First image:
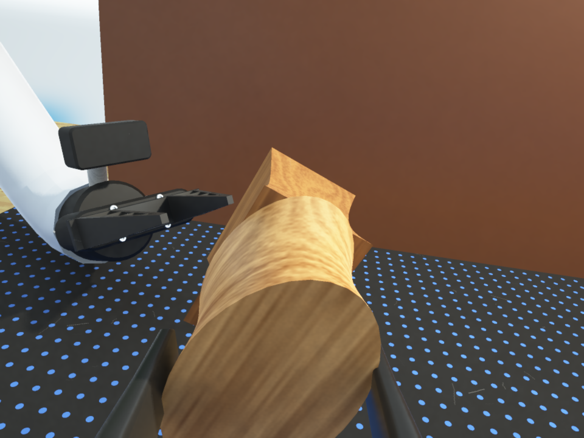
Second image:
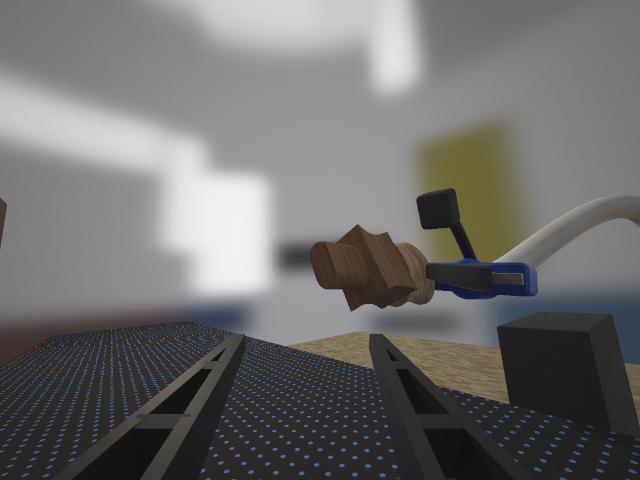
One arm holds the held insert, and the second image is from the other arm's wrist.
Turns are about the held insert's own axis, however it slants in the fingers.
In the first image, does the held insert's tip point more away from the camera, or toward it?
away
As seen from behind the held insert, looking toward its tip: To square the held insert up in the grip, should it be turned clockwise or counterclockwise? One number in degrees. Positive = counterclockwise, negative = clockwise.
31
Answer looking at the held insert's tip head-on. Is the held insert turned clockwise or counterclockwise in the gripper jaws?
counterclockwise
